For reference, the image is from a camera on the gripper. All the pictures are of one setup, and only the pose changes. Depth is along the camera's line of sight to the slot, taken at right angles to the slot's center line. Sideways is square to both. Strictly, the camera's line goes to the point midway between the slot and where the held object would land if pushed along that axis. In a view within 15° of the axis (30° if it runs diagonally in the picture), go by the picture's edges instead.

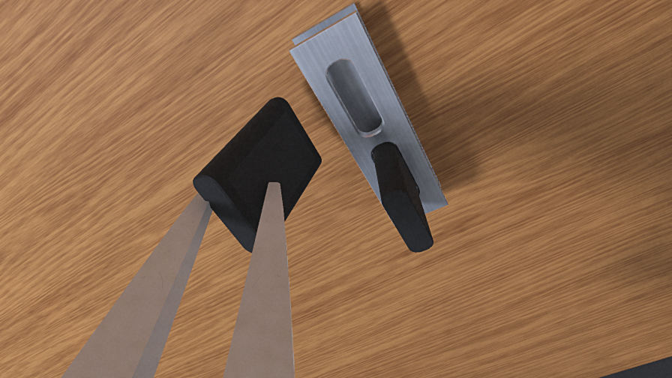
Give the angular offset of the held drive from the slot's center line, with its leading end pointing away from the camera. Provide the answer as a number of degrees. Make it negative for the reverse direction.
-7.1
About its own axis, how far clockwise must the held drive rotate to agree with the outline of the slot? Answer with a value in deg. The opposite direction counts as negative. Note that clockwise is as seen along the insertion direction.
-0.3
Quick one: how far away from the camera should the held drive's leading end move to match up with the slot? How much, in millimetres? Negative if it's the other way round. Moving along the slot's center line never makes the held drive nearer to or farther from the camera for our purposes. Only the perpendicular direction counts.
-14
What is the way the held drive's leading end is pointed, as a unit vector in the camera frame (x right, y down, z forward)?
[0.34, -0.63, 0.70]

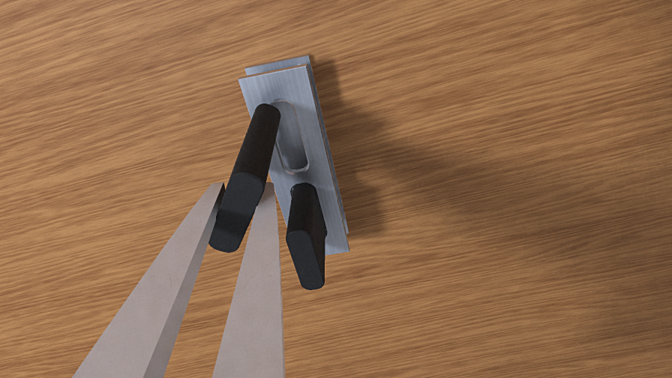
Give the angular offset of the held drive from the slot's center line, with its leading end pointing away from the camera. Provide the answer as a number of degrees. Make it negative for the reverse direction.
-2.5
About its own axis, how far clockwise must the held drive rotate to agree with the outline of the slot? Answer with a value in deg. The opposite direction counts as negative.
-36.1
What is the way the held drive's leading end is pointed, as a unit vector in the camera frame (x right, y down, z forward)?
[-0.02, -0.58, 0.81]

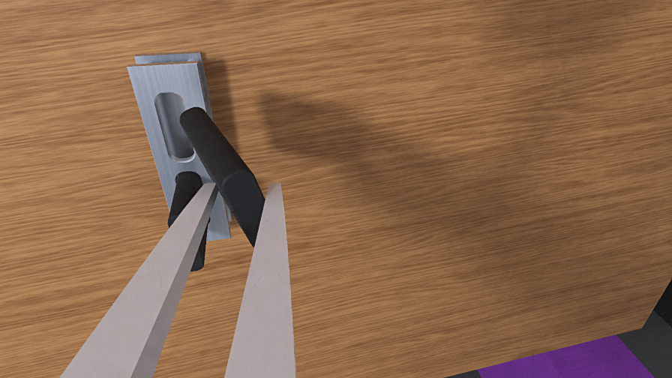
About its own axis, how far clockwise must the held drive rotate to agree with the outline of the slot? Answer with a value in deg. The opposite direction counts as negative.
14.1
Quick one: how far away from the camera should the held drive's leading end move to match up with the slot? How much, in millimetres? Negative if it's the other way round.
13
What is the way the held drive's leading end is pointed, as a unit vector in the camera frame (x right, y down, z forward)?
[-0.52, -0.51, 0.69]

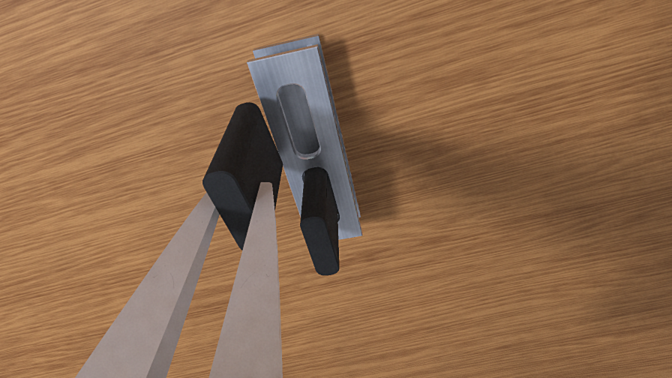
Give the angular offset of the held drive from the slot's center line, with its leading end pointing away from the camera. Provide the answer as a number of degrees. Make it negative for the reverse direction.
0.0
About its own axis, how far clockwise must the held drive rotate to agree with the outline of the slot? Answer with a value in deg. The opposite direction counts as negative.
3.7
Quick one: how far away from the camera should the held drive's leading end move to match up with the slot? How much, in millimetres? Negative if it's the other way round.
-9
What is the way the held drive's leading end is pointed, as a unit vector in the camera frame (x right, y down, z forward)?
[-0.02, -0.58, 0.81]

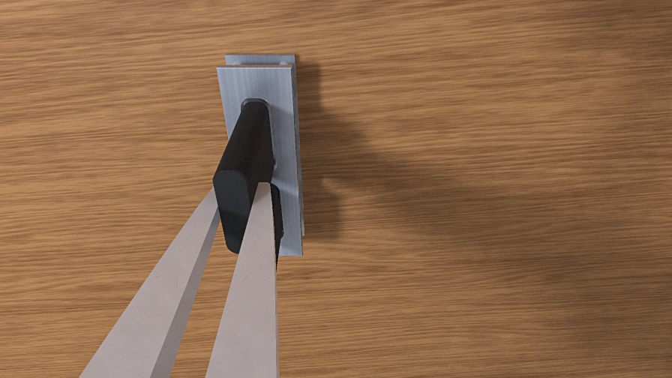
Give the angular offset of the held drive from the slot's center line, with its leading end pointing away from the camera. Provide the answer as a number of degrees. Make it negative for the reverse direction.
0.0
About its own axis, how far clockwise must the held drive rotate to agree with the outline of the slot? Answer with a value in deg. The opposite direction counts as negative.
0.0
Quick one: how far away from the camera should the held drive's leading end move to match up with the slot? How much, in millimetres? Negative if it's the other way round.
0
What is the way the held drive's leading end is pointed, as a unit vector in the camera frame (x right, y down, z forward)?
[-0.02, -0.58, 0.81]

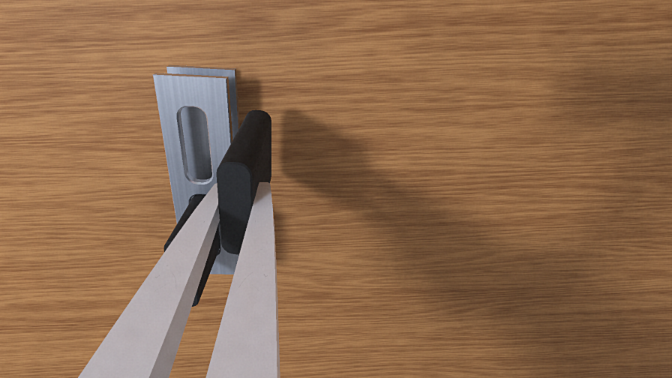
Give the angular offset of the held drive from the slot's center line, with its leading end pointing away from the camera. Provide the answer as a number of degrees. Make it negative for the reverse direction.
-0.1
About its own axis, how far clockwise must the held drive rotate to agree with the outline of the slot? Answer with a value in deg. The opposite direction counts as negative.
-1.4
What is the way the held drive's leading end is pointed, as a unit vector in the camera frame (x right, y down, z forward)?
[-0.03, -0.48, 0.88]

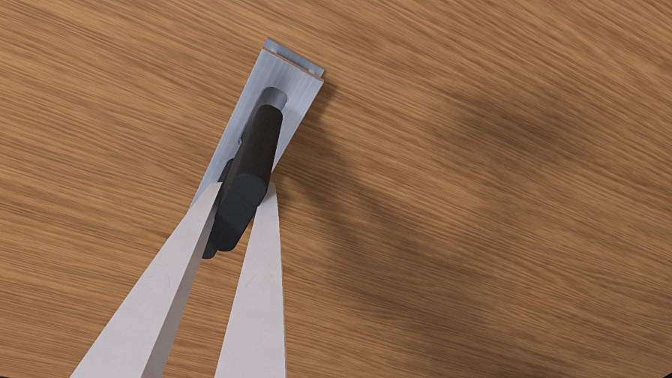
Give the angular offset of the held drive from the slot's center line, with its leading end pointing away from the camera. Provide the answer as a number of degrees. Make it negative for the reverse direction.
0.1
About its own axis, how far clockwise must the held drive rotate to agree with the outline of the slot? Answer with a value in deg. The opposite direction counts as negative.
0.0
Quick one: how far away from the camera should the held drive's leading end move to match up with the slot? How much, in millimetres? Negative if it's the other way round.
0
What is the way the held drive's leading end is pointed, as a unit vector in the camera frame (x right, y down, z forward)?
[-0.02, -0.58, 0.81]

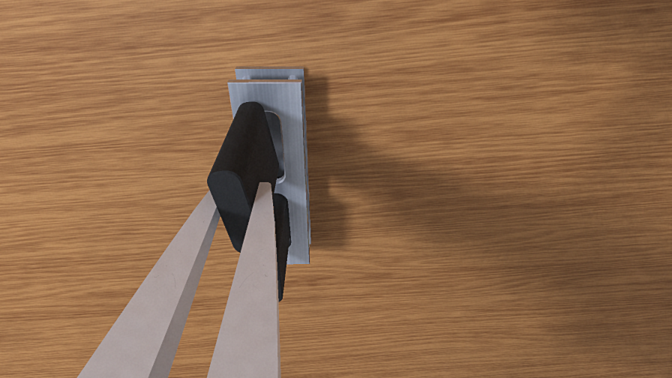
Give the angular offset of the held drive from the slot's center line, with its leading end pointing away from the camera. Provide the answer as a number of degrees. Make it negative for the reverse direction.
-0.2
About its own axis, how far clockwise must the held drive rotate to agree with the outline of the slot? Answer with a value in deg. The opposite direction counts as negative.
8.8
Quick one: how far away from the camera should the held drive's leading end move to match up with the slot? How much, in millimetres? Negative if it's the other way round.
5
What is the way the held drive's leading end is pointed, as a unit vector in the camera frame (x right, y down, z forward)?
[-0.02, -0.58, 0.81]
